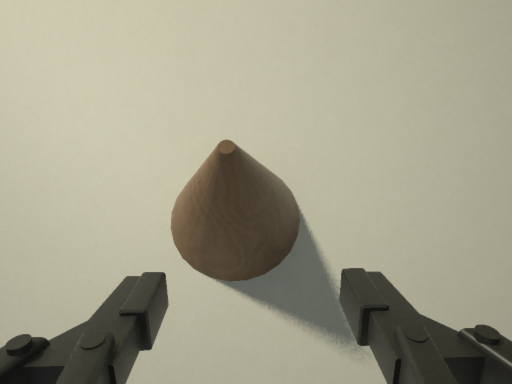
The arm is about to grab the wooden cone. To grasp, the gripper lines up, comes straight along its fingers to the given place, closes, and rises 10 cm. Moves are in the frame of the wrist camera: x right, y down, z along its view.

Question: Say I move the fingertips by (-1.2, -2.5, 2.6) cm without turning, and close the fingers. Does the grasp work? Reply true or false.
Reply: false

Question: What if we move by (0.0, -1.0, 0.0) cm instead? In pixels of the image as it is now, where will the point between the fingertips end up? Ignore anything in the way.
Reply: (254, 252)

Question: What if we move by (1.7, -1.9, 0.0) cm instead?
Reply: (311, 222)

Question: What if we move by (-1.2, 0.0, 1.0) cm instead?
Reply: (217, 278)

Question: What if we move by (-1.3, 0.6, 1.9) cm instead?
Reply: (216, 288)

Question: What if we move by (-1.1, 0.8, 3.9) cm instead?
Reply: (228, 280)

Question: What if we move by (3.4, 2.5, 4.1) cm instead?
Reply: (333, 317)
